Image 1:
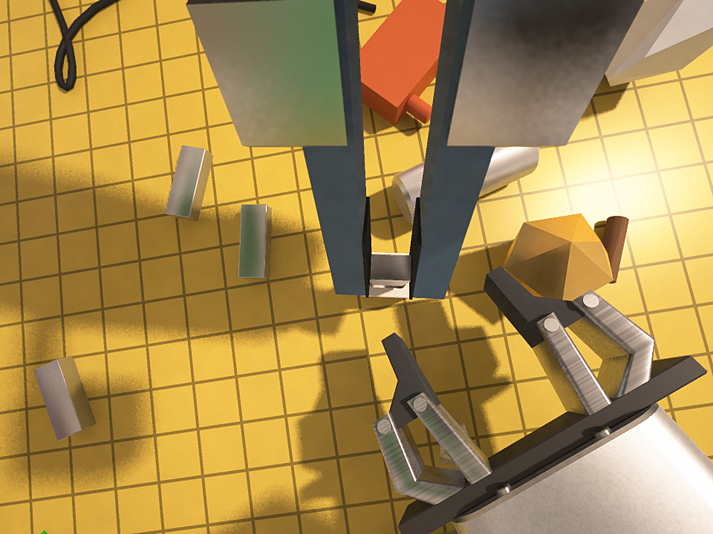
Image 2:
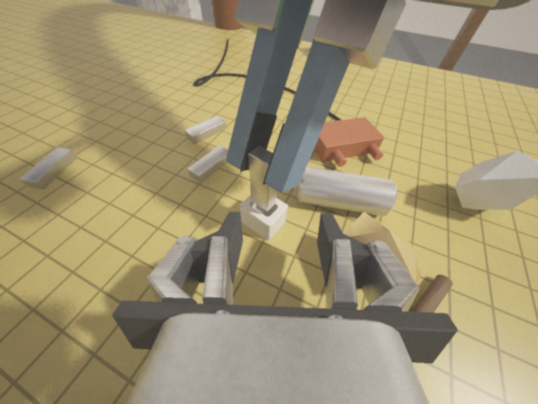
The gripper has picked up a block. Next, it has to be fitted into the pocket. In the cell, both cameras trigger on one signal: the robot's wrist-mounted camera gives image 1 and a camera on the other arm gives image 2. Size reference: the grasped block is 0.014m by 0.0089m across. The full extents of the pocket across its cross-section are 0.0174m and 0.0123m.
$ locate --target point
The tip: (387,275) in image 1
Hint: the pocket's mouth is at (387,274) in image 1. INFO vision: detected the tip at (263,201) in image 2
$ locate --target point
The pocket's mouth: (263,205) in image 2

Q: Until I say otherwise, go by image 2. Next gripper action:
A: It's lined up and straight, so push it straight in.
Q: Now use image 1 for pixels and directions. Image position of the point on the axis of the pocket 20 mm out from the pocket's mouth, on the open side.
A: (388,271)
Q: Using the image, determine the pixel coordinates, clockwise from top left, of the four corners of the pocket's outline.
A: (369,261), (406,262), (405,288), (368,287)
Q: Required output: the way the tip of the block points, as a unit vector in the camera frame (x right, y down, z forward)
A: [0.06, 0.10, 0.99]
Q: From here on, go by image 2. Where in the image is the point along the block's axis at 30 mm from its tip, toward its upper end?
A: (263,167)
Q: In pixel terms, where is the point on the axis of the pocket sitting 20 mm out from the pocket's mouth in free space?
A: (264,184)
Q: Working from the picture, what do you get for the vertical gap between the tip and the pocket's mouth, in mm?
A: 4.5 mm
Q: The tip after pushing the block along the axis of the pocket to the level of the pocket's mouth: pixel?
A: (263,206)
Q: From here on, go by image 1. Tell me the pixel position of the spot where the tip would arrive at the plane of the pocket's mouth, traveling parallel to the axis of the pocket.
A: (387,276)
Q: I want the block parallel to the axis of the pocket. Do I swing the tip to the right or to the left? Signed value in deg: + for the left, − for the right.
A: 0
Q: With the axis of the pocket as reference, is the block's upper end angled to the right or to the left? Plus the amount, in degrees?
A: 0 degrees
